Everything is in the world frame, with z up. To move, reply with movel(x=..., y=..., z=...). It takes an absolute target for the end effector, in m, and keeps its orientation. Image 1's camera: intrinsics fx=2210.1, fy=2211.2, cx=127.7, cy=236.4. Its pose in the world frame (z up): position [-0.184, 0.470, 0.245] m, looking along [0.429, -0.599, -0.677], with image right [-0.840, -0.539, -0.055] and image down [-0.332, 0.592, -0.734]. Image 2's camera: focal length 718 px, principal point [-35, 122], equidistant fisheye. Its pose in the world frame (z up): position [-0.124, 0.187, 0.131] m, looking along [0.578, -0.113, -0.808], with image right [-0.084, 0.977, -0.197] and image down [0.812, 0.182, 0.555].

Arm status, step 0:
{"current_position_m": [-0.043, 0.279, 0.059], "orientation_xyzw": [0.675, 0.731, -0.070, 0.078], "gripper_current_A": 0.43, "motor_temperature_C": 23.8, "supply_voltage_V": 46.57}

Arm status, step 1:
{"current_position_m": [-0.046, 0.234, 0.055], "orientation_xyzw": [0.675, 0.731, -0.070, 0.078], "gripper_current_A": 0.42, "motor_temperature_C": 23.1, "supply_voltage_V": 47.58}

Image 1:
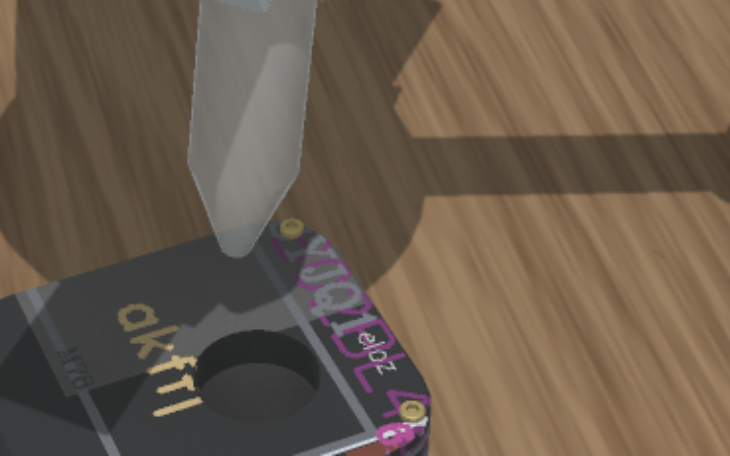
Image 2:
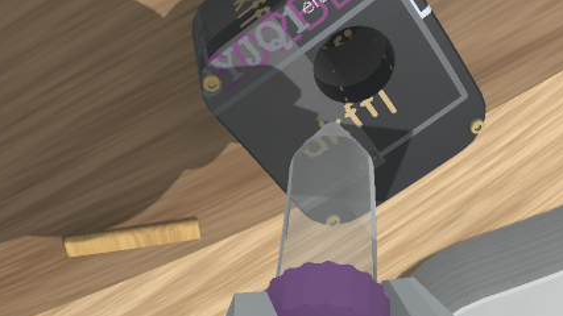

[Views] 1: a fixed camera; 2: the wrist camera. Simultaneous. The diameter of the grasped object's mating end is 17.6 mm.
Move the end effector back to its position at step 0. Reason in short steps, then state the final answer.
Now at [-0.046, 0.234, 0.055]
Move by [0.003, 0.045, 0.004]
x: -0.046 + 0.003 = -0.043
y: 0.234 + 0.045 = 0.279
z: 0.055 + 0.004 = 0.059
=> movel(x=-0.043, y=0.279, z=0.059)

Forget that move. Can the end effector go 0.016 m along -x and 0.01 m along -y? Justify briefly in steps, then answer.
Now at [-0.046, 0.234, 0.055]
Move by [-0.016, -0.010, 0.000]
x: -0.046 - 0.016 = -0.062
y: 0.234 - 0.010 = 0.224
z: 0.055 + 0.000 = 0.055
=> movel(x=-0.062, y=0.224, z=0.055)

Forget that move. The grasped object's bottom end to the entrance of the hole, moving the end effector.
movel(x=-0.054, y=0.242, z=0.037)
